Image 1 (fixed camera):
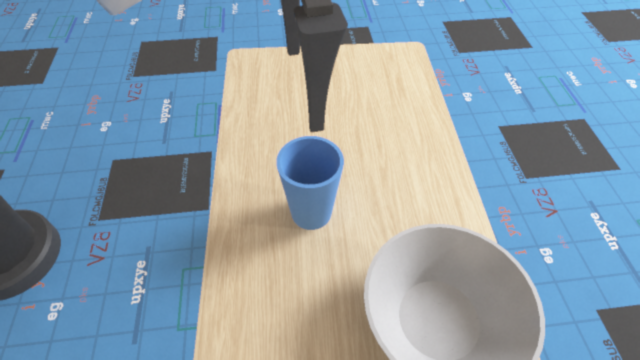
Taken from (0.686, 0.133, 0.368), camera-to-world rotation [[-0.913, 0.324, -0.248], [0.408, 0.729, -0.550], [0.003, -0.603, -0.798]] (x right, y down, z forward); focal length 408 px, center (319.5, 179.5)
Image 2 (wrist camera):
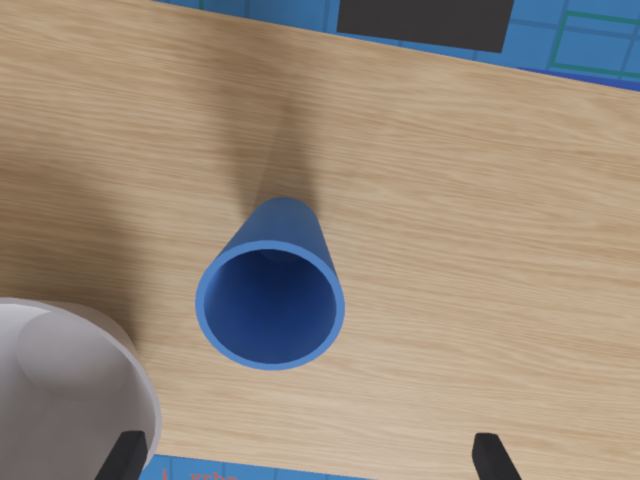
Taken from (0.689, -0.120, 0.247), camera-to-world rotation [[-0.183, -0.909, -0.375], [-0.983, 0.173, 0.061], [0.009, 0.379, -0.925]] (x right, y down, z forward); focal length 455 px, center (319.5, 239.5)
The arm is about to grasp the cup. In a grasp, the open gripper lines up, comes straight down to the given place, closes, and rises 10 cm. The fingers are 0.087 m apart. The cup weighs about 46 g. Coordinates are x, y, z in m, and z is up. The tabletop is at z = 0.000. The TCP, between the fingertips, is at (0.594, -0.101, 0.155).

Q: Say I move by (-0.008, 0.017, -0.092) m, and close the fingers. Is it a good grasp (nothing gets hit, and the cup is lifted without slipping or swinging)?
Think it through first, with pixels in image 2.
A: Open fingertips: (185, 302) and (373, 304)
Their height above the table: 0.062 m
Way in: clear.
The fingers overlap it by 0.024 m from their tips.
Width at the pads: 0.057 m
Once gripped, the pads press on it about 10° from head-on.
Weight: about 46 g
Center of mass: (278, 262), 0.011 m horizontally from the middle of where it's gripped
The pads can hold that.
Answer: Yes

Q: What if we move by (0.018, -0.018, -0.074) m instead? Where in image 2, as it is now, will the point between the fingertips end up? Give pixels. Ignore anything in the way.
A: (347, 256)

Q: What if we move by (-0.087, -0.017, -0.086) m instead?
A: (378, 431)

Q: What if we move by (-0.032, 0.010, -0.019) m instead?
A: (298, 472)

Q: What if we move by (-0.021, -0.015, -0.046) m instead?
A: (362, 381)

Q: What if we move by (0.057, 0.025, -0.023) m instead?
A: (178, 232)

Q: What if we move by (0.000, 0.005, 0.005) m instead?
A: (291, 463)

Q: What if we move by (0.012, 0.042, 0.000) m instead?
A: (143, 433)
